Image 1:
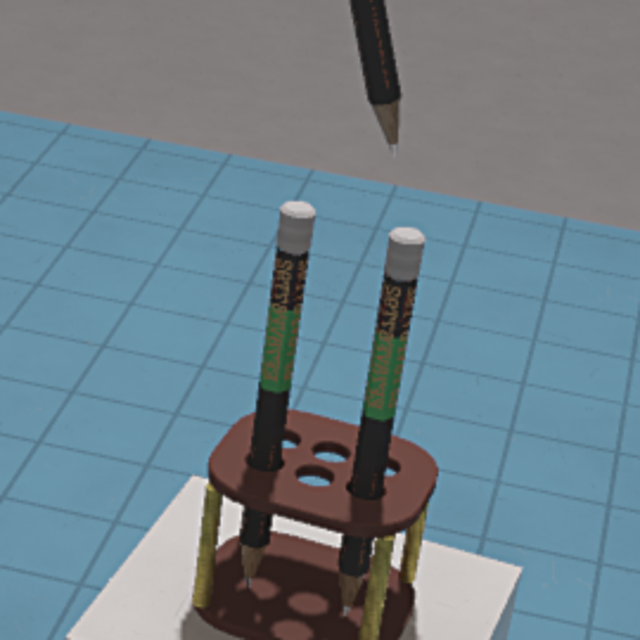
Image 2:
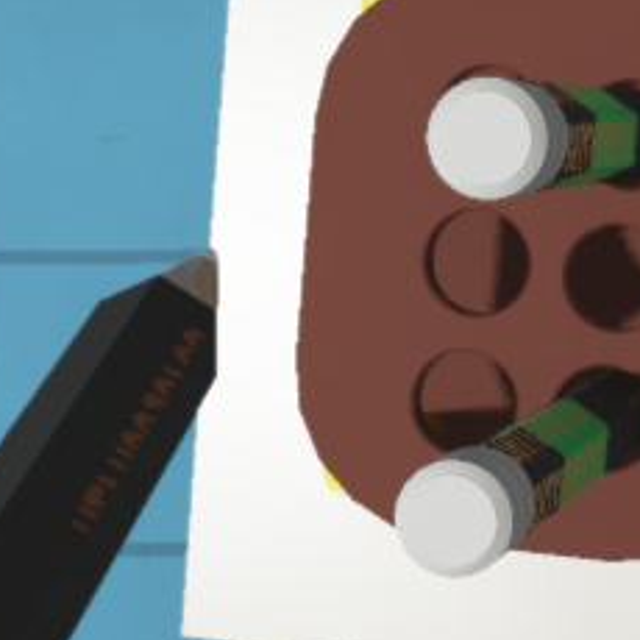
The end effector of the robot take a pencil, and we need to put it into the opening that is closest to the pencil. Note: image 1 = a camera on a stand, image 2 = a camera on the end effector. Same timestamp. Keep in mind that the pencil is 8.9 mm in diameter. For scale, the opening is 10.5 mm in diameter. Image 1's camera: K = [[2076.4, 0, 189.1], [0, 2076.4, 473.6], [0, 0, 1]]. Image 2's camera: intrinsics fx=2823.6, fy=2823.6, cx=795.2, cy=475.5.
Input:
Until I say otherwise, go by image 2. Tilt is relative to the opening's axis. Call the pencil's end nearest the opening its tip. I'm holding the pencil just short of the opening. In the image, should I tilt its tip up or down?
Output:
Down
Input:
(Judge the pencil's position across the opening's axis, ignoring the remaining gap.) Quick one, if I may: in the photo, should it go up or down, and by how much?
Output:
Down, 5 mm
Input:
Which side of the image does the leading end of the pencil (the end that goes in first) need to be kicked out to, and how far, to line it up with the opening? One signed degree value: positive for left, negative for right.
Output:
-3°
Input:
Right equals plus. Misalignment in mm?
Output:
-1 mm
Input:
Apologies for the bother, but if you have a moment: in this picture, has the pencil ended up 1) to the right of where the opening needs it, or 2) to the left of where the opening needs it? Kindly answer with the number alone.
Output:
2
